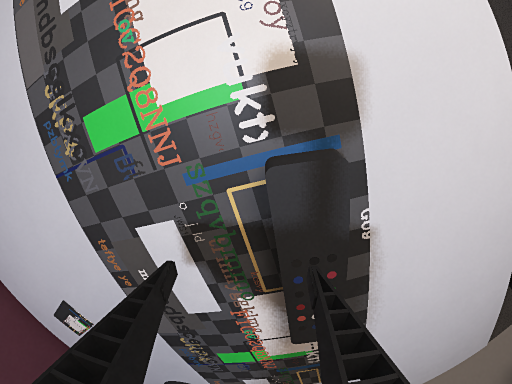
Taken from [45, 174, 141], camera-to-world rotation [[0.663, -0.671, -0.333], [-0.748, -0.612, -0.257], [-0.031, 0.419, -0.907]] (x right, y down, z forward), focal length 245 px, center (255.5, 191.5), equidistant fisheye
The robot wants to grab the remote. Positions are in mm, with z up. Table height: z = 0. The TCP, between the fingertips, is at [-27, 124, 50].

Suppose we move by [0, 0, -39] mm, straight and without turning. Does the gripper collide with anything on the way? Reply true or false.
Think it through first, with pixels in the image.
Path of the gripper's tip: [240, 272] to [245, 229]
Height above the table: 50 mm to 11 mm
After 32 mm, a finger hits the remote at [302, 231].
Answer: true
